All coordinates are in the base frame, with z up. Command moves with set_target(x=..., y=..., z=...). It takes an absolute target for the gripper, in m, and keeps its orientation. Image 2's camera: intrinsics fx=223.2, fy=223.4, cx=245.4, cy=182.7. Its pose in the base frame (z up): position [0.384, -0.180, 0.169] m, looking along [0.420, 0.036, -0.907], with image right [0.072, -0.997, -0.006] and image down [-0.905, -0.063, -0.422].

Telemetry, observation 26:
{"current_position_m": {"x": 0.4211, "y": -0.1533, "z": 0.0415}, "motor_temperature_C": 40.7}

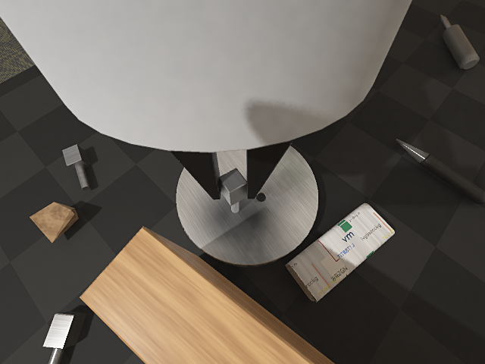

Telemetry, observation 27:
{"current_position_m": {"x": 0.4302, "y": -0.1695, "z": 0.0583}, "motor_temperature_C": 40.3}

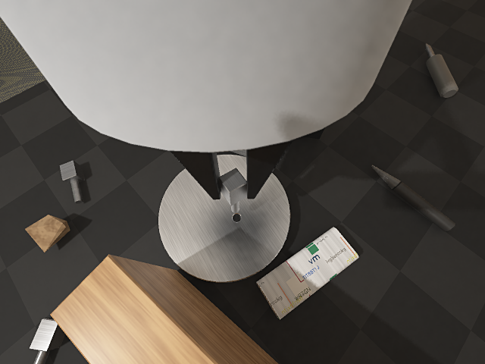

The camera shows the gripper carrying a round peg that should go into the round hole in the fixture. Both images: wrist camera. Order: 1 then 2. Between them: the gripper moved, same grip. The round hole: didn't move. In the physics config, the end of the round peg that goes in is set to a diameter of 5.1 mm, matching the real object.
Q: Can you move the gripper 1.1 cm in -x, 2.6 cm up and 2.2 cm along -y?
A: set_target(x=0.4192, y=-0.1915, z=0.0843)
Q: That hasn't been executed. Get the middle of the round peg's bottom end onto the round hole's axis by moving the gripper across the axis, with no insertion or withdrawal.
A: set_target(x=0.4297, y=-0.1697, z=0.0583)
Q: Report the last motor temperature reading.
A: 40.3 C
